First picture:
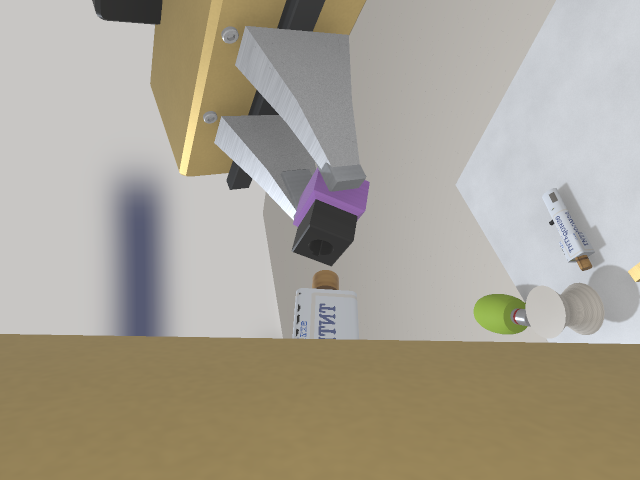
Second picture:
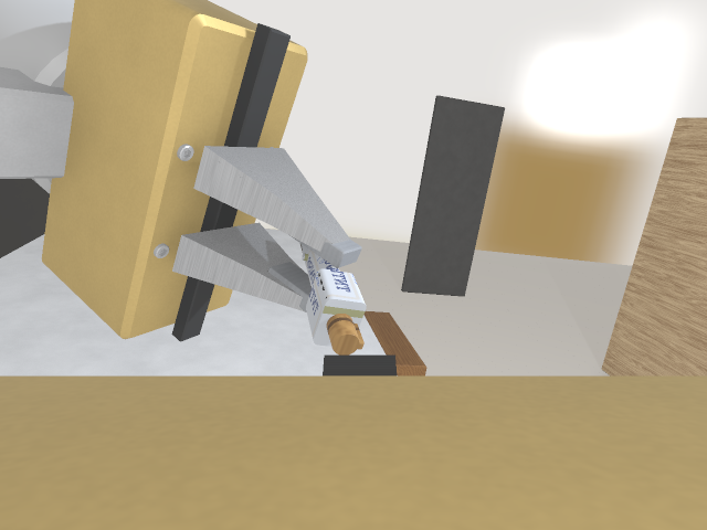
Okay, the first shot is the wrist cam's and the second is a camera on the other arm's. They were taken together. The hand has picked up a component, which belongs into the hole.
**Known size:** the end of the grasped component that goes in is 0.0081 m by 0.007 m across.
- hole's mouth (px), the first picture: [321, 247]
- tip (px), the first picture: [325, 278]
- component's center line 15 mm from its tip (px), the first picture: [325, 325]
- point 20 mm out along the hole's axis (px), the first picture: [307, 310]
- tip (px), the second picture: [346, 345]
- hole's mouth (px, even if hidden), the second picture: [359, 374]
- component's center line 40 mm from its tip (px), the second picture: [320, 263]
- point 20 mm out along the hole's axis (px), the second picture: [359, 314]
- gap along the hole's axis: 11.2 mm
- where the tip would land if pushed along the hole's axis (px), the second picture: [345, 380]
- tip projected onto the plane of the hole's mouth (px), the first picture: [332, 244]
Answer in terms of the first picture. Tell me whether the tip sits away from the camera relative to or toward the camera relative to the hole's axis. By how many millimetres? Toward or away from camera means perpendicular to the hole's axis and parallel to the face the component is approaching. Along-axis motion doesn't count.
toward, 2.6 mm
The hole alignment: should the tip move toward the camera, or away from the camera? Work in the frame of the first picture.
away
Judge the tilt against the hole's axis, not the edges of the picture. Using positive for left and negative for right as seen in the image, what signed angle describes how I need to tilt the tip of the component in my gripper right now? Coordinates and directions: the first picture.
-8°
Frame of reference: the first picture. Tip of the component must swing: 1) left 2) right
2
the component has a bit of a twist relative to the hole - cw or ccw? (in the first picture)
ccw
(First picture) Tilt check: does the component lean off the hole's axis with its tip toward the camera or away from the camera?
away
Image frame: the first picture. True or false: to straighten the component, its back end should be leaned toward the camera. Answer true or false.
false
